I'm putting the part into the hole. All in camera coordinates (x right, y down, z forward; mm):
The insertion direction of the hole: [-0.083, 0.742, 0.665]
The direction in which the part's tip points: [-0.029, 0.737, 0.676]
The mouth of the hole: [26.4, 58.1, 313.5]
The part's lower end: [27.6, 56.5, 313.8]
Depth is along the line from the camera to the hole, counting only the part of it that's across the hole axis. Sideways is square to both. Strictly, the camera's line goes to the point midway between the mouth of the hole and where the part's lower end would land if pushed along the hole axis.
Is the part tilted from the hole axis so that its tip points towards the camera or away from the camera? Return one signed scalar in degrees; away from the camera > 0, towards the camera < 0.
1.4
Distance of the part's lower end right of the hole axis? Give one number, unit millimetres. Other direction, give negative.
0.8
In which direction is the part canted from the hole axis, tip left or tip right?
right
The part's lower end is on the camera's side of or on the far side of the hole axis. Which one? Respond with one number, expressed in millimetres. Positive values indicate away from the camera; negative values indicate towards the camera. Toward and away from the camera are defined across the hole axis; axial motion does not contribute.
1.5
